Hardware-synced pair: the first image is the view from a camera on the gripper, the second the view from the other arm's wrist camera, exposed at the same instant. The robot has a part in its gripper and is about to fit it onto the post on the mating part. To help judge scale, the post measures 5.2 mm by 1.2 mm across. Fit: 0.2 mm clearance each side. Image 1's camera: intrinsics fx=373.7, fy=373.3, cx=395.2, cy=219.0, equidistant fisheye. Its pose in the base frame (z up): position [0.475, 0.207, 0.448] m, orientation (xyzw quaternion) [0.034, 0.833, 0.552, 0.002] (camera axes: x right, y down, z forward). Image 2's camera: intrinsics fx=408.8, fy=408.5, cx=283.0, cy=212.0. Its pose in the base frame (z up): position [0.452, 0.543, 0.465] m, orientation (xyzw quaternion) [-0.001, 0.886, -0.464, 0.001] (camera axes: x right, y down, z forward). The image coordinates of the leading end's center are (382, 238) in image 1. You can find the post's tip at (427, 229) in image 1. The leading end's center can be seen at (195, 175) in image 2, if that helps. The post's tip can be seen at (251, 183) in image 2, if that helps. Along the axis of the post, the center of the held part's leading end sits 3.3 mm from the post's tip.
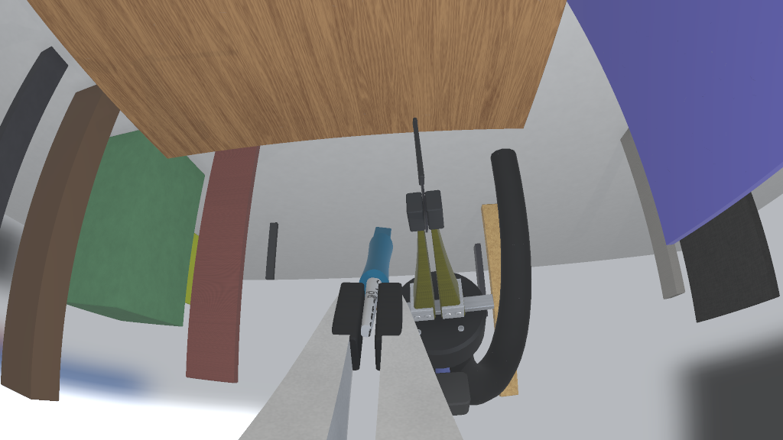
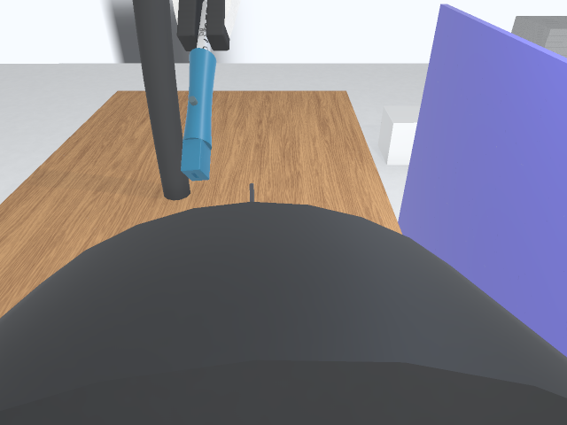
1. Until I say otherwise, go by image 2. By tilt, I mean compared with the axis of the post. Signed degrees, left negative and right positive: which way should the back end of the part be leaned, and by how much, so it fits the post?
-3°
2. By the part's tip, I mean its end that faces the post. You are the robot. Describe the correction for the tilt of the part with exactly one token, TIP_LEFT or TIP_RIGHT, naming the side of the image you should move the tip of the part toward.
TIP_RIGHT
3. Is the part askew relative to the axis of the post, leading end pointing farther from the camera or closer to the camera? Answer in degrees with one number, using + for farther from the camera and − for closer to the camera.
-21
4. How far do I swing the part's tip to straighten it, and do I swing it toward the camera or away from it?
21°, away from the camera
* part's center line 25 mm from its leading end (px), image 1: (379, 255)
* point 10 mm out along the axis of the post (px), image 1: (428, 241)
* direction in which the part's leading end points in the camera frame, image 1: [0.03, -0.28, 0.96]
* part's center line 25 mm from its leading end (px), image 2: (198, 122)
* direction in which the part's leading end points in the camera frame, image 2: [0.00, 0.96, -0.28]
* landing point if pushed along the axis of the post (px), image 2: (195, 183)
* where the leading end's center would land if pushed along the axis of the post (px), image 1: (382, 234)
